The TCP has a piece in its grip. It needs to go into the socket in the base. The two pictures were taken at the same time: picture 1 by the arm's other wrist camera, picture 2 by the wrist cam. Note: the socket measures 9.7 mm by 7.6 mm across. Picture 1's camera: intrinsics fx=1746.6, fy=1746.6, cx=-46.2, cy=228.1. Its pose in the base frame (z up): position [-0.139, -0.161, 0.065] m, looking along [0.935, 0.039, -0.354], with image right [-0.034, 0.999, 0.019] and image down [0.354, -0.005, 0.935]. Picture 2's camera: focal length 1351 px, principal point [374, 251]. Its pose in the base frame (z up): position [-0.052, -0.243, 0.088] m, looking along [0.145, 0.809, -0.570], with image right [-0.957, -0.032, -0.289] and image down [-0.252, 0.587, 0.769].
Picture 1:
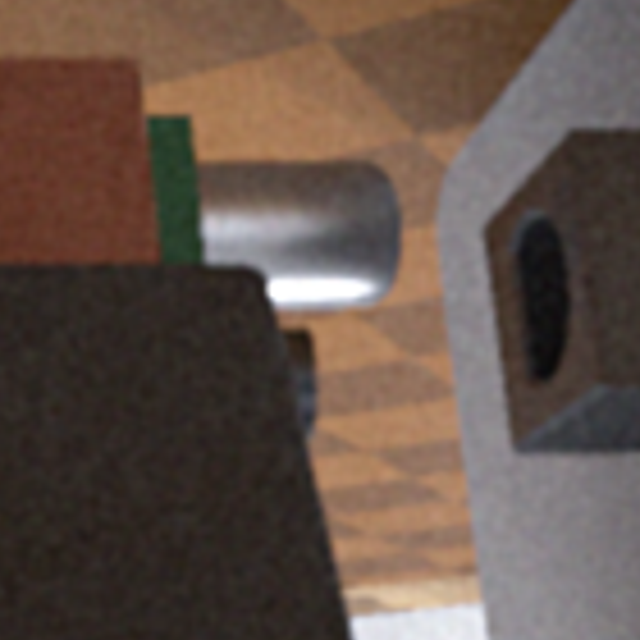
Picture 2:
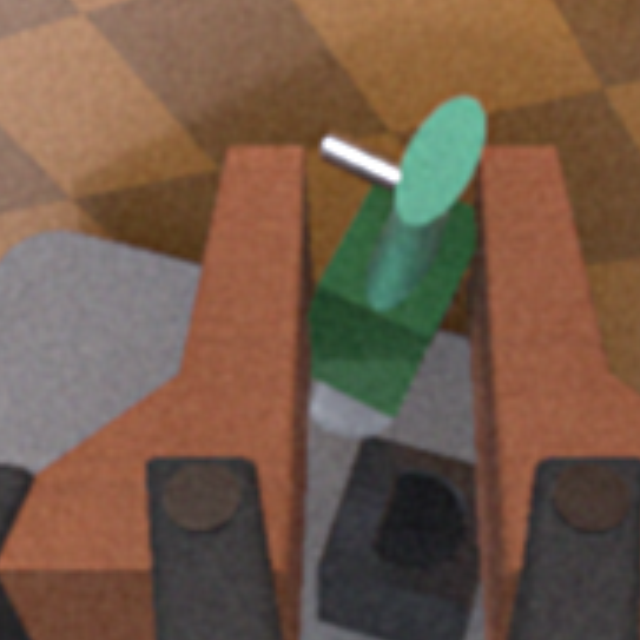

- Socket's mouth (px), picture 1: [535, 298]
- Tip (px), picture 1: [370, 232]
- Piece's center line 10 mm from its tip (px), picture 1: [222, 235]
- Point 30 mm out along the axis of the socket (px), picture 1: [18, 301]
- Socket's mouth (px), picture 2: [415, 517]
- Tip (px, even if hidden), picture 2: [351, 393]
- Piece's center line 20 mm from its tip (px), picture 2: [387, 298]
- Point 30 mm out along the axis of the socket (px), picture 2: [437, 351]
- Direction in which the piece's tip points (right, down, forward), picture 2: [-0.17, 0.48, 0.86]
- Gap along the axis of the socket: 6.6 mm
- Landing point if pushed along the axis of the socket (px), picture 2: [349, 426]
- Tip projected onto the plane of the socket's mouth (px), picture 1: [471, 232]

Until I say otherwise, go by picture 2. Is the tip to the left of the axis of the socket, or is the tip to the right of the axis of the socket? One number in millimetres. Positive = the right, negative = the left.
-7.0

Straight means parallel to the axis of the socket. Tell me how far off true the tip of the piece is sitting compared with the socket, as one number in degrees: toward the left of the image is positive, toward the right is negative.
8°

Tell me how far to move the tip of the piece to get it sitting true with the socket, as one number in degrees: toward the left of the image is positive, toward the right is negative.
-8°

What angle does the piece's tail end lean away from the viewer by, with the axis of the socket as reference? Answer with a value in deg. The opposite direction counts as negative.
-6

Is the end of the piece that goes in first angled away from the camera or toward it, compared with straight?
away

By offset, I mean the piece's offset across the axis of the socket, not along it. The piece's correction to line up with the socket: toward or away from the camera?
Toward

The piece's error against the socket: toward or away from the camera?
Away

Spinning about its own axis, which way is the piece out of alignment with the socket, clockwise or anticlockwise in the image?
It's out clockwise.

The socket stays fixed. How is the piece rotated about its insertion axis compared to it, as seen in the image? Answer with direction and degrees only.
clockwise 7 degrees

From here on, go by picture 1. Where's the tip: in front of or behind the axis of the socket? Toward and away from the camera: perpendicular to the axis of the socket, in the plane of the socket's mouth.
Behind

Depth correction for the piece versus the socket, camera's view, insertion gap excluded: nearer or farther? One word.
nearer

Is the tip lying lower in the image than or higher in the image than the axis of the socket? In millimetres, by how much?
4.0 mm higher

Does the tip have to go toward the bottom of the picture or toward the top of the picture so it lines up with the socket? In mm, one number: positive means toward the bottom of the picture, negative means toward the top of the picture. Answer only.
4.0
